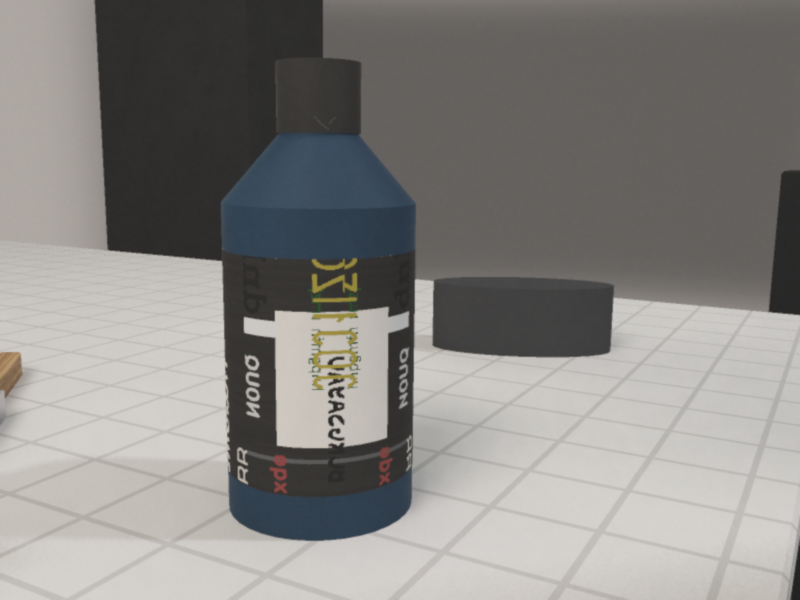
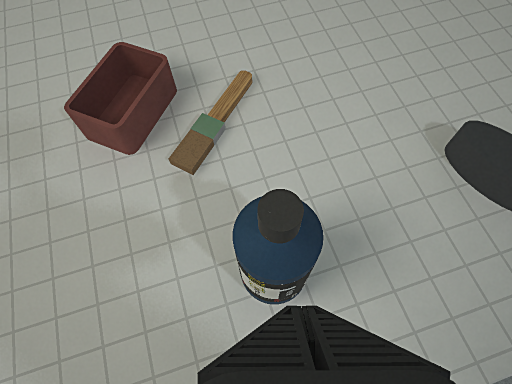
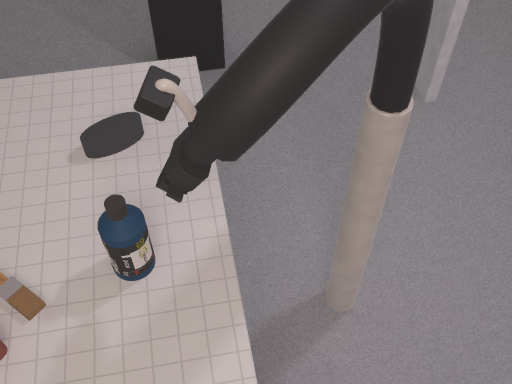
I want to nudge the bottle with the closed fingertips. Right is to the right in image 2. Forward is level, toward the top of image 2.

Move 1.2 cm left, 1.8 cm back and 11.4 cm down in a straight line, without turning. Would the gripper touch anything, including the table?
No
